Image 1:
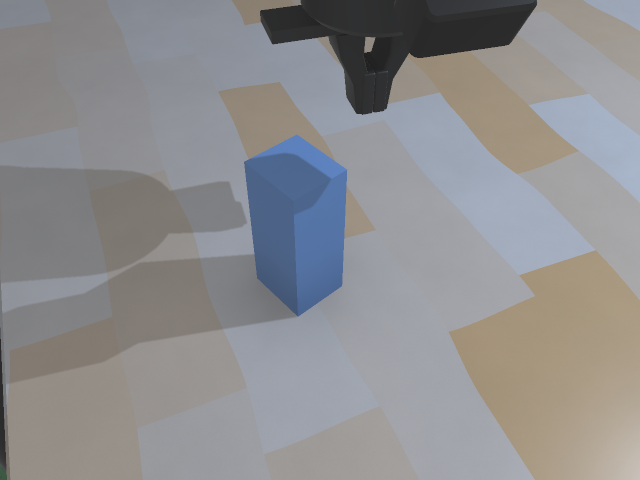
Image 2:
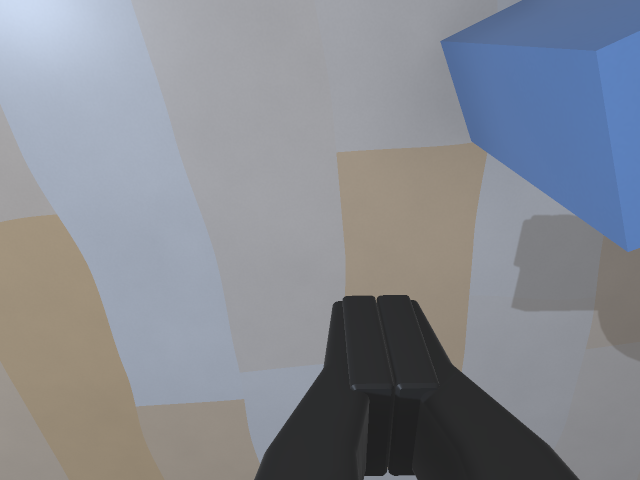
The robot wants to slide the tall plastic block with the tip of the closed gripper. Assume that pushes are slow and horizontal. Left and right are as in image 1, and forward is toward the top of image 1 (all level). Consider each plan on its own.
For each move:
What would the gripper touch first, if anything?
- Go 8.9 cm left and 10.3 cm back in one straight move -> The tall plastic block
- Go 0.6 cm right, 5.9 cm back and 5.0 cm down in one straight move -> The tall plastic block
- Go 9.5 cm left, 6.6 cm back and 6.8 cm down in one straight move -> The tall plastic block
